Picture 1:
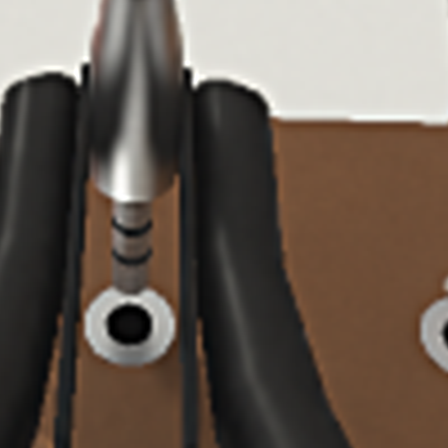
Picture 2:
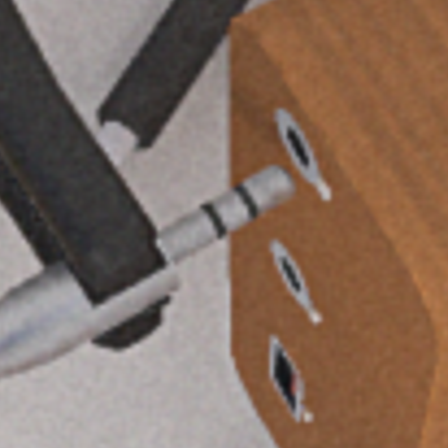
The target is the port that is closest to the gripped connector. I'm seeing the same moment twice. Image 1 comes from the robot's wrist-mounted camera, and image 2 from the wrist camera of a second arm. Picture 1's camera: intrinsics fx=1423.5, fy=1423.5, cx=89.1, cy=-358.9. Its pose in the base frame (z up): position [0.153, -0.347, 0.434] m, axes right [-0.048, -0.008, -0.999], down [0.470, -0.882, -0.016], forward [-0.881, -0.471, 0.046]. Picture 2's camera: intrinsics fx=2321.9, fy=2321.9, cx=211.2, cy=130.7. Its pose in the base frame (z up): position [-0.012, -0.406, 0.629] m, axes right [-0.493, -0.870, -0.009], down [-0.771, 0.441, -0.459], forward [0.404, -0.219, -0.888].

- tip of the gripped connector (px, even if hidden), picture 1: (130, 283)
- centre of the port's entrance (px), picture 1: (129, 324)
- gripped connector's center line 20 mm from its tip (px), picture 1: (135, 113)
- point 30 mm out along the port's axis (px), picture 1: (131, 75)
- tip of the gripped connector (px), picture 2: (287, 177)
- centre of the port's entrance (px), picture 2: (298, 146)
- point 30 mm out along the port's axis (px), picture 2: (11, 292)
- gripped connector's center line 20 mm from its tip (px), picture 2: (101, 284)
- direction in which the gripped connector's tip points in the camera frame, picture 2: [0.85, -0.48, 0.23]
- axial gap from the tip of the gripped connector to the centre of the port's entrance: 2 mm
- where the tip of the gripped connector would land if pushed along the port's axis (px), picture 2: (310, 166)
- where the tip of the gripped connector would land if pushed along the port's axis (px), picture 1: (130, 301)

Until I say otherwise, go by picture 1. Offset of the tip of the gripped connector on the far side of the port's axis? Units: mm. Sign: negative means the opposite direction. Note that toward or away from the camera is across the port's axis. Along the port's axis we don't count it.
2

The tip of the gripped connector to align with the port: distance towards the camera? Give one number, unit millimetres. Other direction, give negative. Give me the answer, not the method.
2

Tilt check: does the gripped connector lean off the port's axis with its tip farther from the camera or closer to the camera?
closer

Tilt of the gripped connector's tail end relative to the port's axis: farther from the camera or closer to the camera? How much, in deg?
3° farther

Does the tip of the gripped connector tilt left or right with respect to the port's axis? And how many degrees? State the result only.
1° left

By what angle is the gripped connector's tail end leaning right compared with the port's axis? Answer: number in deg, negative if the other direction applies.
1

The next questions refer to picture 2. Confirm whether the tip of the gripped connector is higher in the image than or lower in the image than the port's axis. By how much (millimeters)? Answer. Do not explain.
2 mm lower

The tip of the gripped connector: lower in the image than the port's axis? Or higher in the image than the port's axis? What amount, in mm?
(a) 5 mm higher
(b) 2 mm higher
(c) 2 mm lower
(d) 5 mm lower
c
